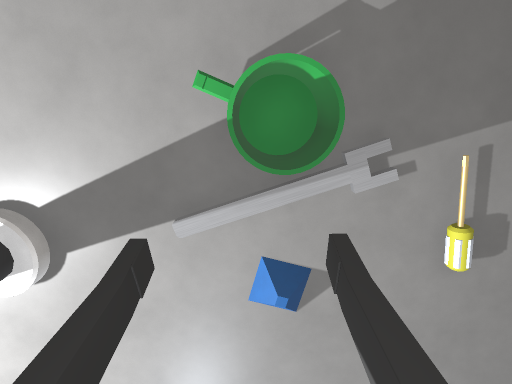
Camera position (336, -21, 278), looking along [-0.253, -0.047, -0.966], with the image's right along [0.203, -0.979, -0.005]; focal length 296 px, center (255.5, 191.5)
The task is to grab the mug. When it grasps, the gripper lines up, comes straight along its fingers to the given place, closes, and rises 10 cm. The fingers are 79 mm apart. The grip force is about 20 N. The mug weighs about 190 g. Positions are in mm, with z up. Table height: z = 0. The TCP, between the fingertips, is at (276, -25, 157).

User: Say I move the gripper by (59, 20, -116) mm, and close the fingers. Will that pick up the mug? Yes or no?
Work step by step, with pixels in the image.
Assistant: Open fingertips: (186, 112) and (288, 109)
Their height above the table: 41 mm
Way in: clear.
The fingers overlap it by 40 mm from their tips.
Width at the pads: 5 mm
Once gripped, the pads press on it about 5° from head-on.
Weight: about 190 g
Center of mass: (273, 113)
The pads can hold that.
Answer: Yes

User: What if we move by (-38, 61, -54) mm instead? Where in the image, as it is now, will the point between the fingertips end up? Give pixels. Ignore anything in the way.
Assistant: (140, 248)

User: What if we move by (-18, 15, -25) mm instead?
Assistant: (208, 256)

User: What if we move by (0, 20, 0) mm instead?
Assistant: (193, 242)

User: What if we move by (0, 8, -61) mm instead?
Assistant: (232, 206)
